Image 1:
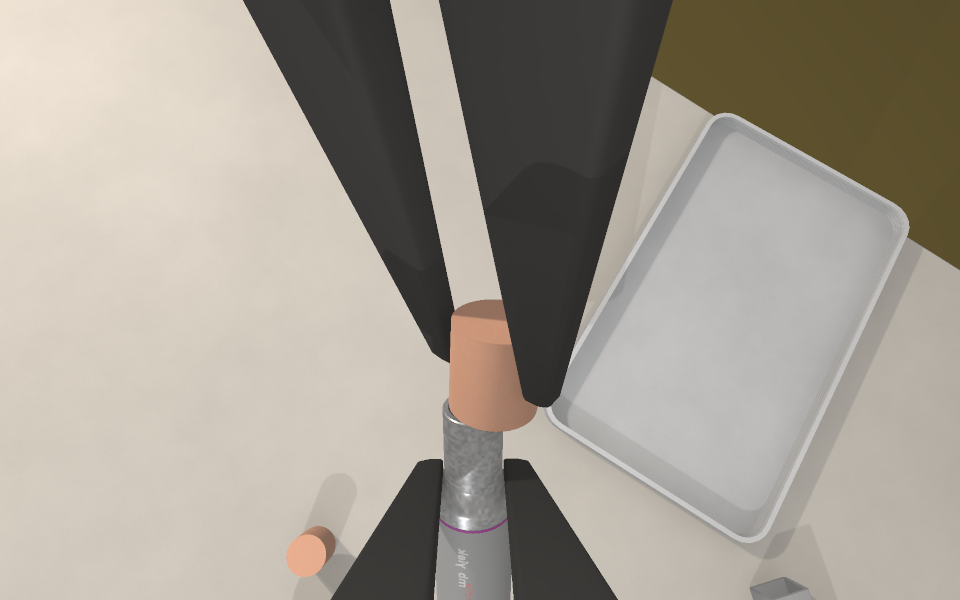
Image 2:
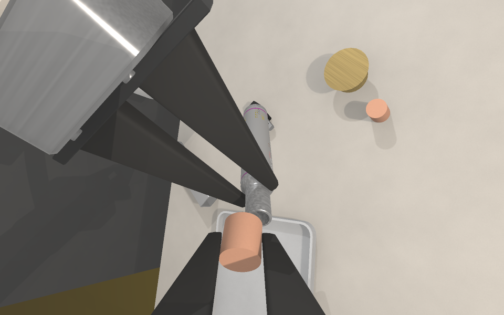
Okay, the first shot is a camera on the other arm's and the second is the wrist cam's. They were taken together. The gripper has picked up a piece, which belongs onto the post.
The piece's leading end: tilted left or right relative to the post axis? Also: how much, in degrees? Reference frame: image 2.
3.5° right
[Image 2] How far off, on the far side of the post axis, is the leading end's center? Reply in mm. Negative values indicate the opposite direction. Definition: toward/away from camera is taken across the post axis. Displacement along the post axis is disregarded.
-2.2
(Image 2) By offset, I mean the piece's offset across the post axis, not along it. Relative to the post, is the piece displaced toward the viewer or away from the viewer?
Toward the viewer
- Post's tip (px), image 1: (473, 406)
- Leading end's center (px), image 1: (492, 403)
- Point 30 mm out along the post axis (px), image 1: (472, 279)
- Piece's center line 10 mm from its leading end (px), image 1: (495, 362)
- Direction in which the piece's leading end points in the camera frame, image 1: [-0.05, 0.90, 0.43]
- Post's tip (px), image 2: (258, 219)
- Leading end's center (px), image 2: (243, 224)
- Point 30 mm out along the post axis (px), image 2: (260, 275)
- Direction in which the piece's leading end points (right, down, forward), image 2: [0.06, -0.61, 0.79]
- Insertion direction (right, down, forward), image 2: [-0.01, -0.61, 0.79]
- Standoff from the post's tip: 5.1 mm
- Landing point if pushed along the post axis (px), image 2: (243, 216)
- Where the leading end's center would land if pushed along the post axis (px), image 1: (492, 424)
